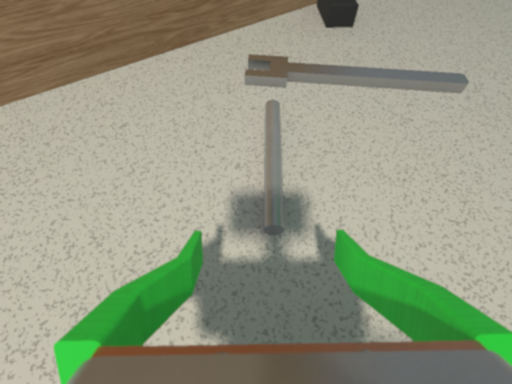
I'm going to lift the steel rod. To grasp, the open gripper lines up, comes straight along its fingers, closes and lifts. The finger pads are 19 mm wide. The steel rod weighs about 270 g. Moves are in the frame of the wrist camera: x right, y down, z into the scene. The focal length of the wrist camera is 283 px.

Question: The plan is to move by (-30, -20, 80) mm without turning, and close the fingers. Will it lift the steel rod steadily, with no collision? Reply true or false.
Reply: false

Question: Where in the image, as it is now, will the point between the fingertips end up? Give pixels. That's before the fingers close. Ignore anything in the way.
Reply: (228, 204)

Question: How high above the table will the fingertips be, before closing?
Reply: 12 mm

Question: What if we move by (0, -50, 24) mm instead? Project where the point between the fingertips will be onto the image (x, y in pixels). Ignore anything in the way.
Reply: (267, 160)

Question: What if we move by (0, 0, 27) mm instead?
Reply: (267, 238)

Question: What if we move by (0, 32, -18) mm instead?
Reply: (270, 320)
